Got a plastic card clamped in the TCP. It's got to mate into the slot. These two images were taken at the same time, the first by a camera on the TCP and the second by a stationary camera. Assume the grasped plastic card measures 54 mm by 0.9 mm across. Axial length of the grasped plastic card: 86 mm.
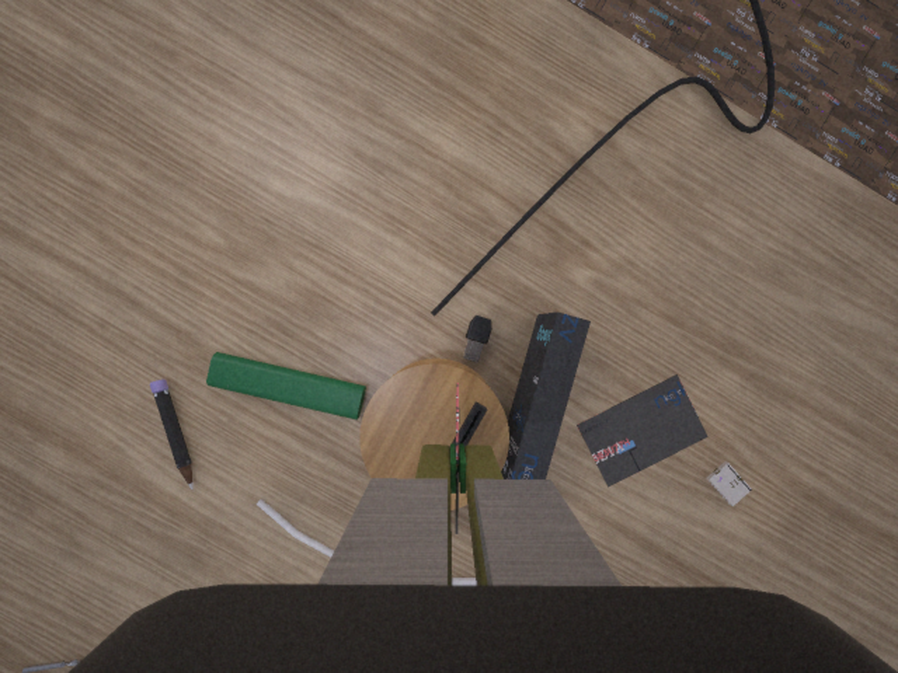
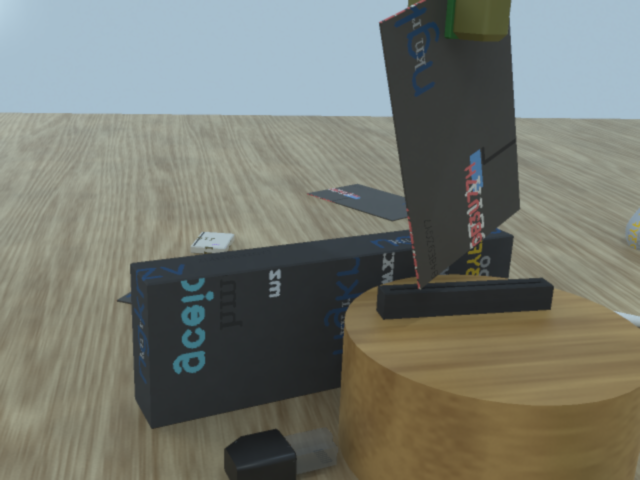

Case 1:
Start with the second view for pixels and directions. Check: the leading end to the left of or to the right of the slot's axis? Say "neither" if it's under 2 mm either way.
neither
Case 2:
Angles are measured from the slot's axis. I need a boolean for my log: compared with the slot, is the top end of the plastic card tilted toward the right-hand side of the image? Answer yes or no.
no
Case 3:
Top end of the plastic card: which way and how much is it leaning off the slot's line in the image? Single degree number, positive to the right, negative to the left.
-10°
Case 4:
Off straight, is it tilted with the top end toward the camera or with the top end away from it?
Top toward
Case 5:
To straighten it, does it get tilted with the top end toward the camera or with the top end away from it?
Top away
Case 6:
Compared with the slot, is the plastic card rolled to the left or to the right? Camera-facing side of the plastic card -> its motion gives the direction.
Right
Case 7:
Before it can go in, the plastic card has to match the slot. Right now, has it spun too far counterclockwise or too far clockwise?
counterclockwise
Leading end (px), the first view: [458, 456]
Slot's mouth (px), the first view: [458, 449]
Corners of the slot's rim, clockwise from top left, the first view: [478, 411], [480, 412], [438, 486], [435, 485]
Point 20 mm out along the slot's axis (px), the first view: [459, 460]
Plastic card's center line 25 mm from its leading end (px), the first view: [458, 455]
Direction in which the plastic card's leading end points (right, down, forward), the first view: [0.03, 0.31, 0.95]
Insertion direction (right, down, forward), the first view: [0.00, -0.03, 1.00]
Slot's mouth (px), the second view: [467, 285]
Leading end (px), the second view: [472, 247]
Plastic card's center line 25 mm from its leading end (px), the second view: [465, 182]
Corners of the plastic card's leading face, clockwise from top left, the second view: [421, 286], [515, 210], [518, 211], [423, 287]
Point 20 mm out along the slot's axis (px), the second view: [473, 228]
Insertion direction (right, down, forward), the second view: [-0.04, 0.95, 0.31]
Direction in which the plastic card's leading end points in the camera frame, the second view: [0.19, 0.83, 0.53]
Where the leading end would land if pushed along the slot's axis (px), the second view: [467, 285]
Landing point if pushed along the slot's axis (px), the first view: [457, 448]
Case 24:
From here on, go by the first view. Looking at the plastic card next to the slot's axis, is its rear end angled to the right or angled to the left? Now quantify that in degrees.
0°
